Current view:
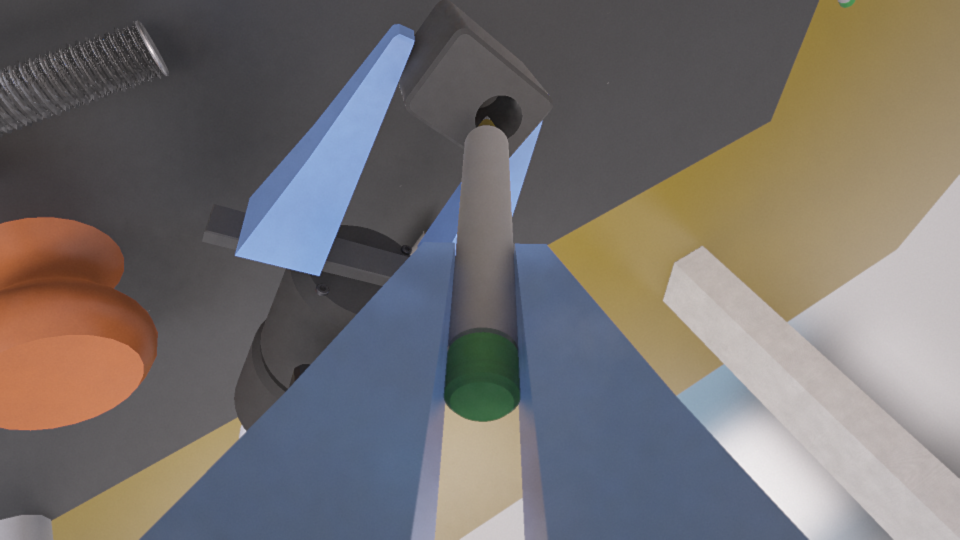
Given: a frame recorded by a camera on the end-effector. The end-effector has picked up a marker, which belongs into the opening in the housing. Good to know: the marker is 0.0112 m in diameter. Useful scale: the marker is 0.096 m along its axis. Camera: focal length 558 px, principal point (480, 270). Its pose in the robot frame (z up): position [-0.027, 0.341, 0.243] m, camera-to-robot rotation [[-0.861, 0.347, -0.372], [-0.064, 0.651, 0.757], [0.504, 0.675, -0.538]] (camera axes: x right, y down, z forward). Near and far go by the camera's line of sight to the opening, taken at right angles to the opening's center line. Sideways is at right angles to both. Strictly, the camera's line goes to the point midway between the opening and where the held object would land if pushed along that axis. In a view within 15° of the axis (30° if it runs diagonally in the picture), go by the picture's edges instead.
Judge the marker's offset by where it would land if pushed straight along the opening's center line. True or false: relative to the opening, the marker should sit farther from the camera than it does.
True
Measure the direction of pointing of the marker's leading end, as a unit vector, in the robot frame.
[-0.52, 0.17, -0.84]
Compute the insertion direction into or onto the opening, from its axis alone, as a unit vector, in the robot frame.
[-0.30, 0.18, -0.94]
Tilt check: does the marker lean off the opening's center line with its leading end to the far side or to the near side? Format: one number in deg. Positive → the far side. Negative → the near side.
7
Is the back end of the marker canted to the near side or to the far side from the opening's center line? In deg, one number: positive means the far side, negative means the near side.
-7
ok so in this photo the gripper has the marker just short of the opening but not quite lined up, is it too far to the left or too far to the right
too far to the left
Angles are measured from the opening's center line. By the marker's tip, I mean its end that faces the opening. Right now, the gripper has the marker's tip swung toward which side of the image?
Right
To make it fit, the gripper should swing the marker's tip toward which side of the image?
Left
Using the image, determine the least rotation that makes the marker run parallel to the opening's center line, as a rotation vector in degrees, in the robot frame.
[-1, -14, -2]
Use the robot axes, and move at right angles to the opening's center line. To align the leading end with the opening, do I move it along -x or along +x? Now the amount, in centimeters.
-x, 0.4 cm
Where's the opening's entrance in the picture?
(498, 119)
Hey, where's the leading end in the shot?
(487, 118)
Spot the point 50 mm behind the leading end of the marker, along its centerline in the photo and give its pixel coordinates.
(485, 220)
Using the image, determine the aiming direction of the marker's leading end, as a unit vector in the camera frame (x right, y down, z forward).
[0.02, -0.64, 0.77]
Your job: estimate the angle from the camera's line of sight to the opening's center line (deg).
28°
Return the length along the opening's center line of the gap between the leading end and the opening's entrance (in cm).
0.2 cm
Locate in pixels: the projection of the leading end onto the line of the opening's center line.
(500, 122)
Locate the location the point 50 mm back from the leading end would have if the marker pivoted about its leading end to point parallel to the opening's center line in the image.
(542, 218)
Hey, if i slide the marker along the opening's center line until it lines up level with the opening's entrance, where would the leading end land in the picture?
(484, 114)
